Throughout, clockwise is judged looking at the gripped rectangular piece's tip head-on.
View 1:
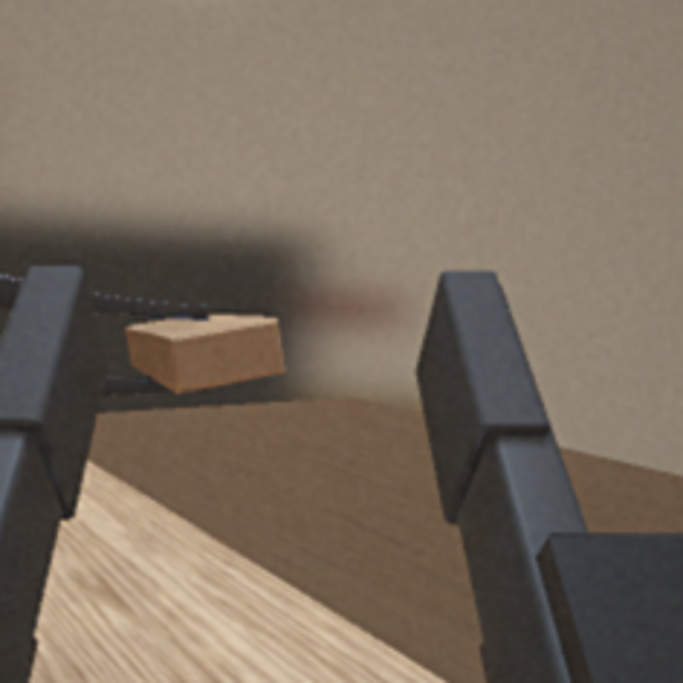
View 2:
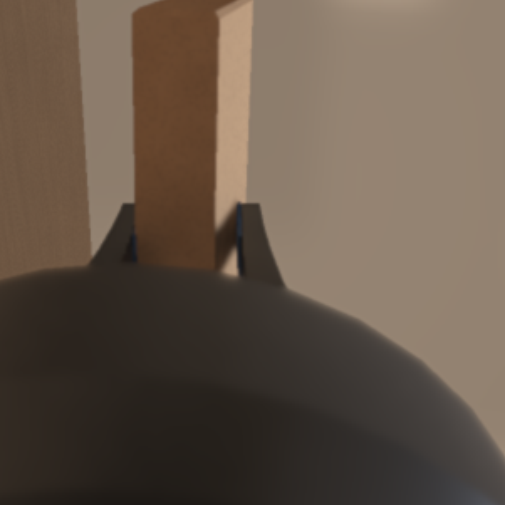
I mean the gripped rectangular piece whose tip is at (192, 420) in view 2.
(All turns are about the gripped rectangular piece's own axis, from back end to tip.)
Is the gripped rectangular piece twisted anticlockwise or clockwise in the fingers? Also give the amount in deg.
Anticlockwise, 12 deg
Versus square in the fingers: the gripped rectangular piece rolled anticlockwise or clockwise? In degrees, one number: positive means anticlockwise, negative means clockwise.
12
